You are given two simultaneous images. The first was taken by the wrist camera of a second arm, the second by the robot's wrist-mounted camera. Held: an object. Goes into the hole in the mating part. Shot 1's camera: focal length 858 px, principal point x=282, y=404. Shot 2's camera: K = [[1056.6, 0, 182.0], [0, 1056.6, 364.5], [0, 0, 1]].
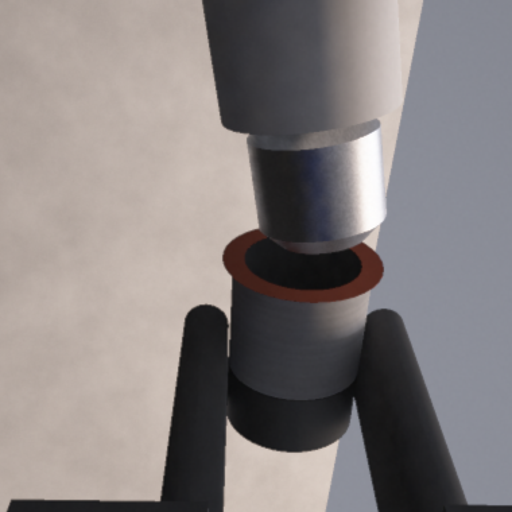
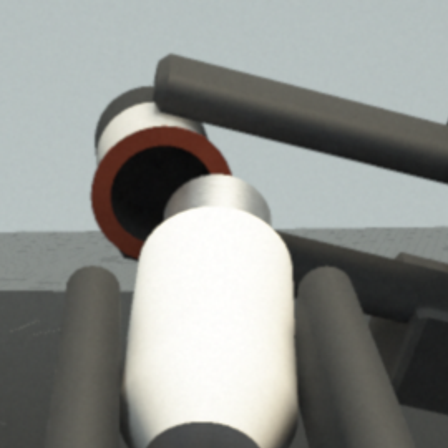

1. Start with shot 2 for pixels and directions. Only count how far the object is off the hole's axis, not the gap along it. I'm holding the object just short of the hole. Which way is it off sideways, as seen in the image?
Right.
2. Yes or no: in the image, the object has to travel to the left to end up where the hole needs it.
Yes
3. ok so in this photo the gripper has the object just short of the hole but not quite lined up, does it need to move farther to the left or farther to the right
farther to the left
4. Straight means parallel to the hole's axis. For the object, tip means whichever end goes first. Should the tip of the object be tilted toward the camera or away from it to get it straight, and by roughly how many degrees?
Away from the camera, 6°
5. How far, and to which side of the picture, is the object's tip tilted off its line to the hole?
11° to the right
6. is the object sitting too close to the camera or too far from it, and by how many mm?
too far from the camera, 2 mm
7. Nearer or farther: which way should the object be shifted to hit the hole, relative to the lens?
Nearer
